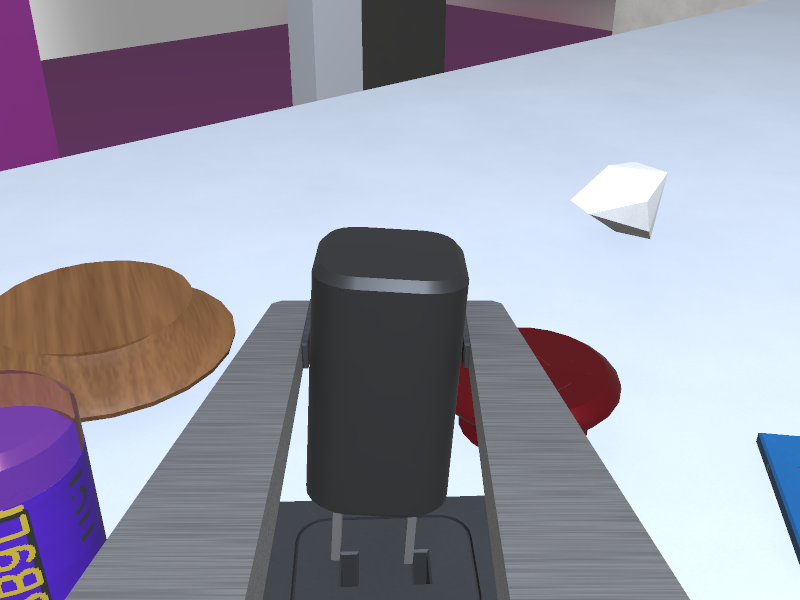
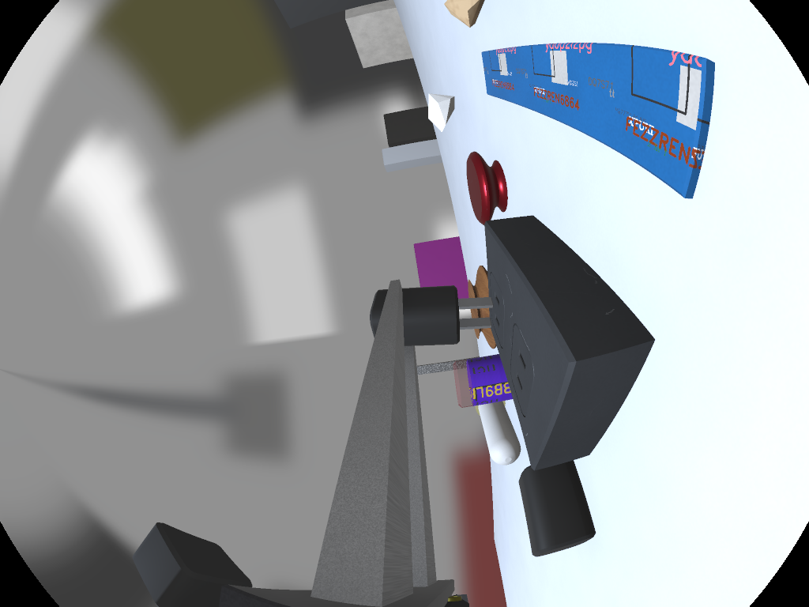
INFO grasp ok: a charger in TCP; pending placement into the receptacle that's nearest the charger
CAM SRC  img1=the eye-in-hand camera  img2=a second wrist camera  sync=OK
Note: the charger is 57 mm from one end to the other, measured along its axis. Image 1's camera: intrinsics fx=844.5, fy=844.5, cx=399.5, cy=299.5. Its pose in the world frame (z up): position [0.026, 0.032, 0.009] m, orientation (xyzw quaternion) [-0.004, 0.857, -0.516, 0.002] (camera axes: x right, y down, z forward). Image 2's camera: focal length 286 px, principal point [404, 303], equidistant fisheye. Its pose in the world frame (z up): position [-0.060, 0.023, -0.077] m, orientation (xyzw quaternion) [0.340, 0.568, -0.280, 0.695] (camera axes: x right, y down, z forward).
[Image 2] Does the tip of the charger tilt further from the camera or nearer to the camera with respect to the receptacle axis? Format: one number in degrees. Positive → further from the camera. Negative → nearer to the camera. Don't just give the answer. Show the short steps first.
If it were straight, the charger would be seen about 80° from end-on
It's seen about 81° from end-on
Its tail end leans 81 - 80 = 1° further from the camera, so its tip points nearer to the camera
Final answer: -1
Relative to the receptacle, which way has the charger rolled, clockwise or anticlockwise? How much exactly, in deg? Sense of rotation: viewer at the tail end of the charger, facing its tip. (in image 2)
Clockwise, 3 degrees
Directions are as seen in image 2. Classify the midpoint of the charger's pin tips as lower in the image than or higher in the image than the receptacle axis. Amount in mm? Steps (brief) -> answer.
Tip at [491, 312], receptacle at [497, 310]
Gap along the axis ≈ 2.2 mm
Pushed straight in, it lands at [496, 311]
Its miss has a component of 1.4 px toward the bottom of the picture
Scale that way ≈ 2.09 px/mm
Offset = 1.4 / 2.09 = 0.7 mm
Final answer: Lower, 0.7 mm
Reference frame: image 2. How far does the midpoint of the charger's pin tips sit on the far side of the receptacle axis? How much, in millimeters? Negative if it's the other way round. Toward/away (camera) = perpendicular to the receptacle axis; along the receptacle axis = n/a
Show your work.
Image 2: tip at [491, 312], receptacle at [497, 310]
Image 1: tip at [372, 551], receptacle at [384, 567]
Let g be the gap along the axis, d the offset away from image 2's camera, and s the offset downward in image 2
s ≈ 0.7 mm
In image 2 it looks 2.7 mm out along the axis: 0.98 g + 0.19 d = 2.7
In image 1 it looks -2.2 mm across the axis (right is positive): -0.64 d - 0.77 s = -2.2
Solving: g = 2.3 mm, d = 2.6 mm
Final answer: +2.6
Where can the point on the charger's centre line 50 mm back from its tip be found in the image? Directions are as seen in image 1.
[389, 291]
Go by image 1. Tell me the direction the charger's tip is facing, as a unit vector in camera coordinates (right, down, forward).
[-0.06, 0.92, 0.39]
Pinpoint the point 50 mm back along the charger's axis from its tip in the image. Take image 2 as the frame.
[389, 317]
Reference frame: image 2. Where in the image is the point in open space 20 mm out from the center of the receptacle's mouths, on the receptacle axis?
[455, 317]
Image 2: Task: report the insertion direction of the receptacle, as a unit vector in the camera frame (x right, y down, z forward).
[0.98, -0.15, -0.12]
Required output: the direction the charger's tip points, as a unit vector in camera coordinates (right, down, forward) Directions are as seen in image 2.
[0.99, -0.05, -0.15]
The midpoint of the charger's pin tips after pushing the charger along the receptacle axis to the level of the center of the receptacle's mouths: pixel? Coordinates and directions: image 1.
[372, 561]
